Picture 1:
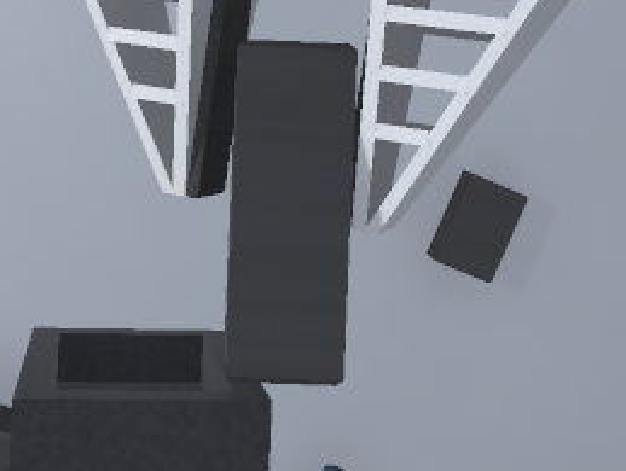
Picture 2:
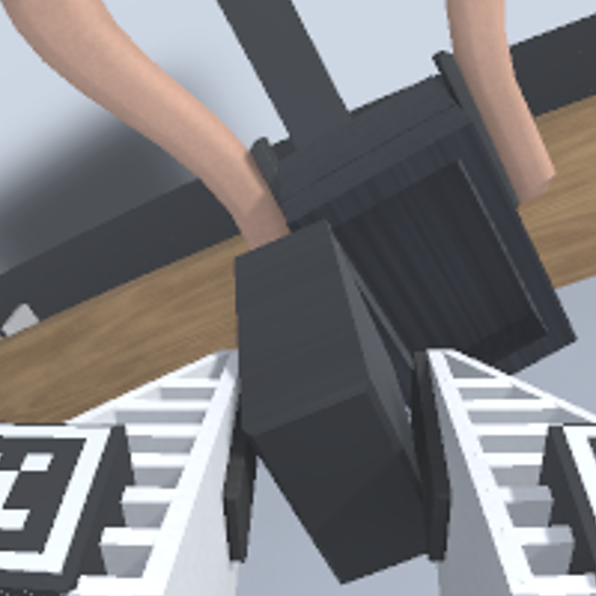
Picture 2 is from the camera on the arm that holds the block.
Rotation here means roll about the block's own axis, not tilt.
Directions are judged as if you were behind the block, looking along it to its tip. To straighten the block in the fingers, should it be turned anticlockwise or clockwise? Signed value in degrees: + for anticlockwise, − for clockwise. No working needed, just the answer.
-22.0
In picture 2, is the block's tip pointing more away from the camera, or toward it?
Away
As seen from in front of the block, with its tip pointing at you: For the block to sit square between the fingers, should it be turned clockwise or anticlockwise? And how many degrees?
22.0° anticlockwise
